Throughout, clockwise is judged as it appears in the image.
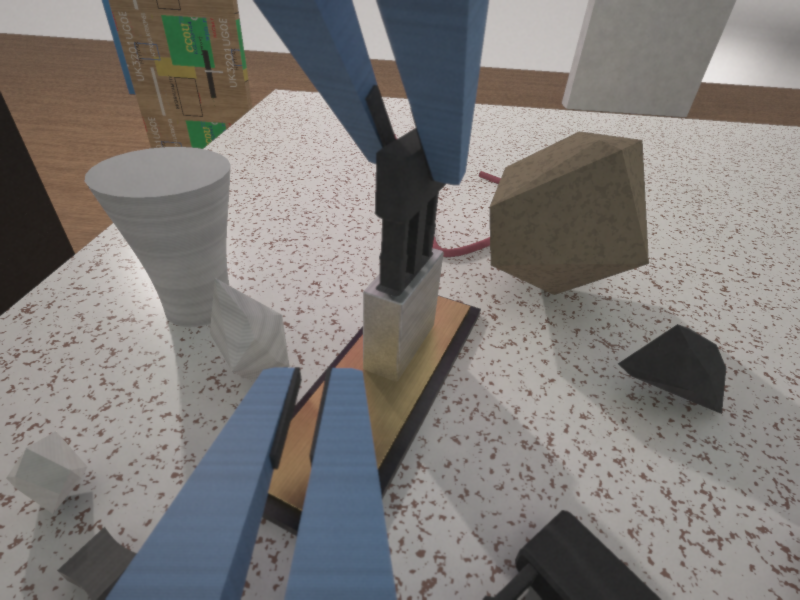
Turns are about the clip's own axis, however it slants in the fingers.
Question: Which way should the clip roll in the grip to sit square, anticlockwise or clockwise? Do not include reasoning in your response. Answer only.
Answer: clockwise
